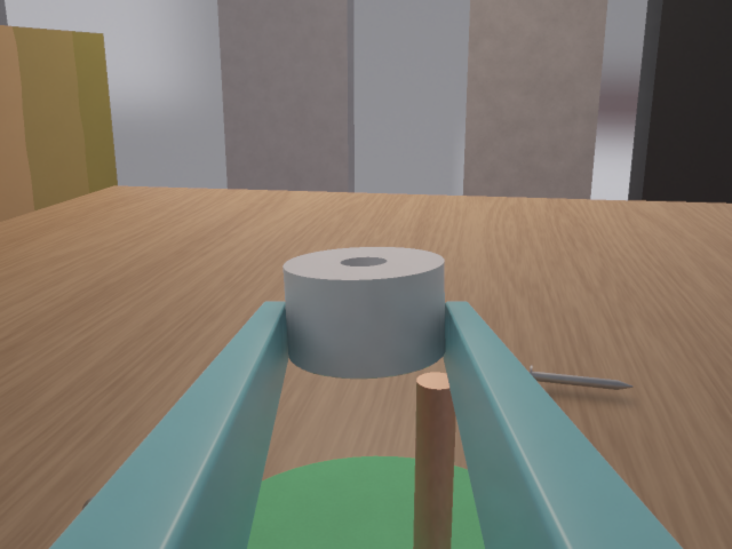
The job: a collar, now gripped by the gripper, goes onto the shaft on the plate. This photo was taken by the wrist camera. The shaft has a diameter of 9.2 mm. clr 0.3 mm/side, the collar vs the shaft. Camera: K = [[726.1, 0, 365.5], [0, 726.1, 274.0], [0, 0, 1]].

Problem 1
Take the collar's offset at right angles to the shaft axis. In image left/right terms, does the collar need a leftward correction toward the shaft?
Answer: No
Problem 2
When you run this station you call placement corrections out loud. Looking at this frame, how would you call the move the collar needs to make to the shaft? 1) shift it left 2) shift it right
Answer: 2
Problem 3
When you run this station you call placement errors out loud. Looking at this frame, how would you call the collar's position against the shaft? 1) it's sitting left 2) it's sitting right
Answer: 1
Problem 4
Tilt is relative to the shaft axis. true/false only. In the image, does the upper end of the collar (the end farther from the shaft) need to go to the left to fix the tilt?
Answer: false
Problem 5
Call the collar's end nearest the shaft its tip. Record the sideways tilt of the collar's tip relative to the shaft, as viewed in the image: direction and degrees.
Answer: Right, 2°
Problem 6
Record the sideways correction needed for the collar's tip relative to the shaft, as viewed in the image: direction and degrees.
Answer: Left, 2°
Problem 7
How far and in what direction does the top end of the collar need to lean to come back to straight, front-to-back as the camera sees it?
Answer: 3° toward the camera
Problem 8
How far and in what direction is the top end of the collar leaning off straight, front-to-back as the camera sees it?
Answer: 3° away from the camera
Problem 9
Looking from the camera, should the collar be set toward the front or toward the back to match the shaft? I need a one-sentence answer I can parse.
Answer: It should be set toward the back.
